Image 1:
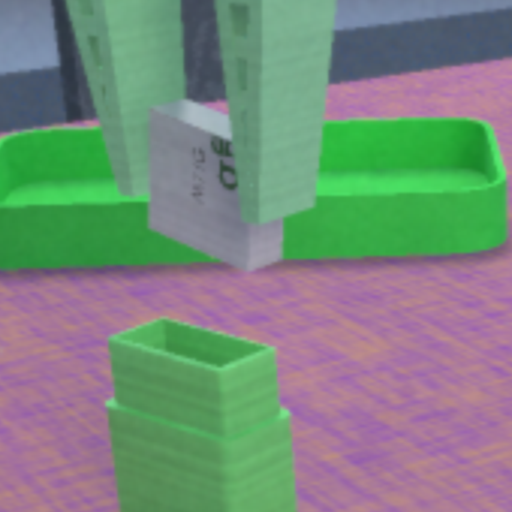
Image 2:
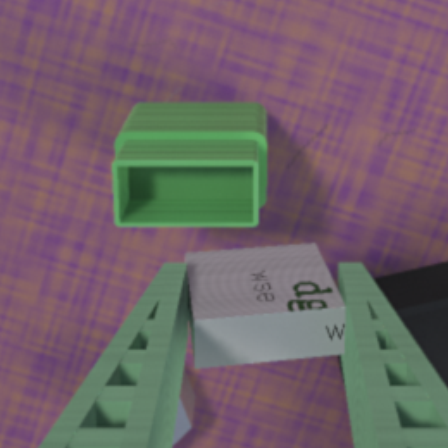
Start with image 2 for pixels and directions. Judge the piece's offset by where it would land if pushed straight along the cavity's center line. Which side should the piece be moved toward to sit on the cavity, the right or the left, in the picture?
left

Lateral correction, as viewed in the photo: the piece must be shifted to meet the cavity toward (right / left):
Left

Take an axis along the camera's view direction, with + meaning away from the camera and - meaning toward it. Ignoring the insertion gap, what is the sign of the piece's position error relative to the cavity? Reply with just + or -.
+

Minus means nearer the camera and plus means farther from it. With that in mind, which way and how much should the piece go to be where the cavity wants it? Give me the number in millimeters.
-3.1 mm

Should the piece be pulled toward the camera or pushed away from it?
pulled

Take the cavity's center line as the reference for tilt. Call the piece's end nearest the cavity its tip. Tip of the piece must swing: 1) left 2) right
2

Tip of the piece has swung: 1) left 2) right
1
